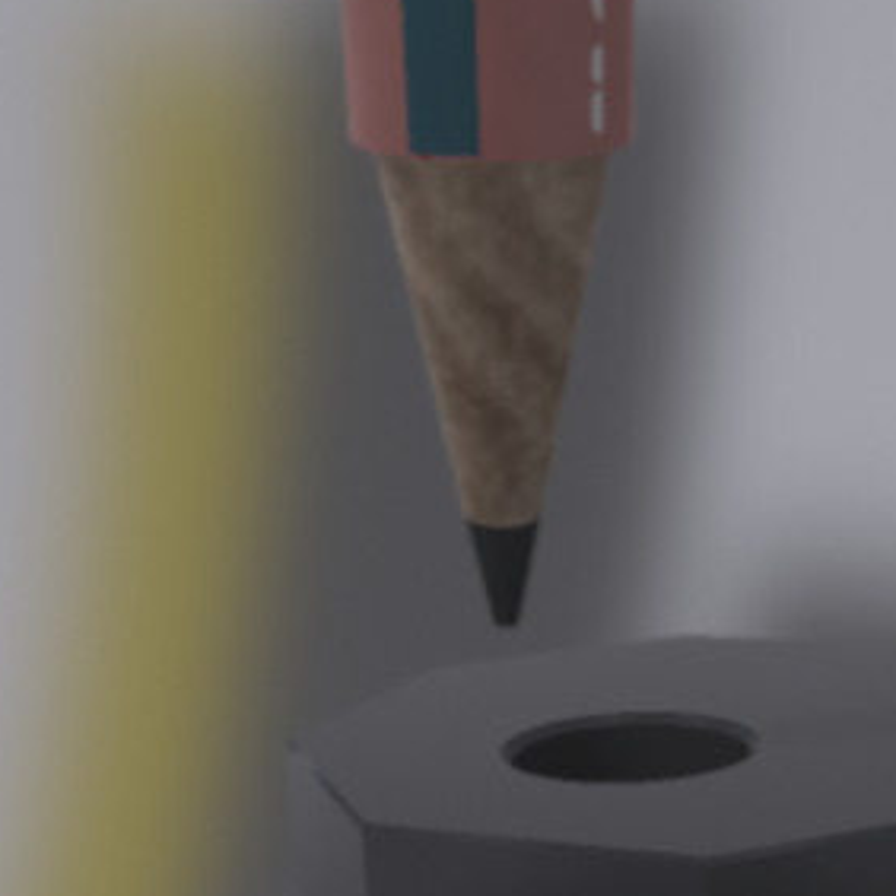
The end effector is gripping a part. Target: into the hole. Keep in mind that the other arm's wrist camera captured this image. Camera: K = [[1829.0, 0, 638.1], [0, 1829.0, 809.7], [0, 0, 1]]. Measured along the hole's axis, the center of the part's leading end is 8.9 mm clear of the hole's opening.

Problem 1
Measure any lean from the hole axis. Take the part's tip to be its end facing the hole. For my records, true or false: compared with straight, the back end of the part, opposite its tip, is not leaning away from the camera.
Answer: True
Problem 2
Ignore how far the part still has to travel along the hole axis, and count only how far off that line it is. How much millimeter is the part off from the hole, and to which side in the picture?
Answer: 6.9 mm to the left
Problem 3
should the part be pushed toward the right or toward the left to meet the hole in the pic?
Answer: toward the right
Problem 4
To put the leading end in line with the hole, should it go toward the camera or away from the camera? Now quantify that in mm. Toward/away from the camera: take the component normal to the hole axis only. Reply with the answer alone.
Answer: away, 4.7 mm
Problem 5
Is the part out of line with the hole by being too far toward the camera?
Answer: Yes
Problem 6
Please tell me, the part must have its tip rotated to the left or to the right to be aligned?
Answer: To the right.
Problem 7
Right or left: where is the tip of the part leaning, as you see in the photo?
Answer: left
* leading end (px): (506, 623)
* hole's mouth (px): (630, 745)
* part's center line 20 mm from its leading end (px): (496, 262)
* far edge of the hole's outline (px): (625, 714)
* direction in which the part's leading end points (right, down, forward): [-0.01, 0.87, 0.50]
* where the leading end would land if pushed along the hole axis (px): (516, 773)
